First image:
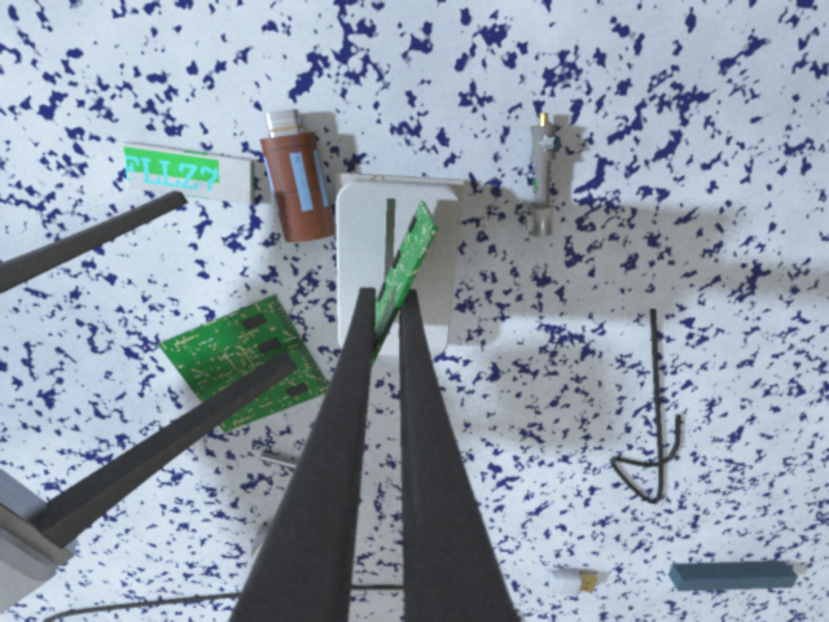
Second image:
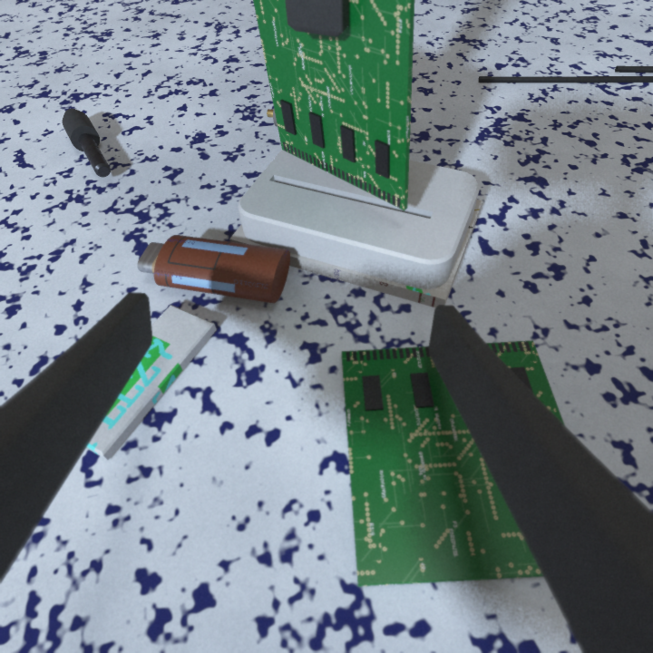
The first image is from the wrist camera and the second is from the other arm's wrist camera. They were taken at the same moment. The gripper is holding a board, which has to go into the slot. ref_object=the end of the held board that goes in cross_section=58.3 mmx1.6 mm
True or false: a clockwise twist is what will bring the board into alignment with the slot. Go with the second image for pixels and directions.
False

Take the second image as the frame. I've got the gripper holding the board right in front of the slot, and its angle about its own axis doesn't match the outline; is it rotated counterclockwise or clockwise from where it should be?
It's rotated 21° clockwise from where it should be.

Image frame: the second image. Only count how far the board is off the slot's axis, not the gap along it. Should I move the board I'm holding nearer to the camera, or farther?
I should move it nearer.

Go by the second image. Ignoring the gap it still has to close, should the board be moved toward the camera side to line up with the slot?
Yes

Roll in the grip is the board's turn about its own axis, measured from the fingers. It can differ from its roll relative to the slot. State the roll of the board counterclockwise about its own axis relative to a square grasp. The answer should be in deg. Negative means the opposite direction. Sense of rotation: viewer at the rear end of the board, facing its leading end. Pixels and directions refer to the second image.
-21

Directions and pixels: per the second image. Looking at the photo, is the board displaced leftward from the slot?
Yes

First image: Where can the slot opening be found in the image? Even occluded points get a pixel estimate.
[388, 271]

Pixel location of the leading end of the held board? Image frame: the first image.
[392, 267]

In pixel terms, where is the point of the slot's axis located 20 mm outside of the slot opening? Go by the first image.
[388, 287]

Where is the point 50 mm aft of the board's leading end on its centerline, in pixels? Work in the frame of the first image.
[390, 308]

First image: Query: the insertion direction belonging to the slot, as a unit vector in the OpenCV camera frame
[-0.05, -0.40, 0.91]

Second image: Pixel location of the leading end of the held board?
[339, 176]

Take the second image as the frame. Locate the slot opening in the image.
[347, 195]

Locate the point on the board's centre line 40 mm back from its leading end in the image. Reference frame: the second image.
[327, 53]

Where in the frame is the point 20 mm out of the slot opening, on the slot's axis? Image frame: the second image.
[347, 143]

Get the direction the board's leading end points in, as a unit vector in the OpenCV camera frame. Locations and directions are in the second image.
[0.10, 0.62, 0.78]

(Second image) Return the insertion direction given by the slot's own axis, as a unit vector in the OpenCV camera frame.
[0.04, 0.61, 0.79]

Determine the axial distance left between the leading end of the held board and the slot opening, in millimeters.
5.7 mm

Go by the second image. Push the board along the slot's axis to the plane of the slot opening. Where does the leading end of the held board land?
[339, 190]

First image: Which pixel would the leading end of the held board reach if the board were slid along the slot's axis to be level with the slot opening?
[392, 263]

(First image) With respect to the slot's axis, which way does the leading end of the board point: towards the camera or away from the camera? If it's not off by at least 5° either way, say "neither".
neither

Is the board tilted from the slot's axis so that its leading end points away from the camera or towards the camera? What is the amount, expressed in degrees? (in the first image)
Away, 3°
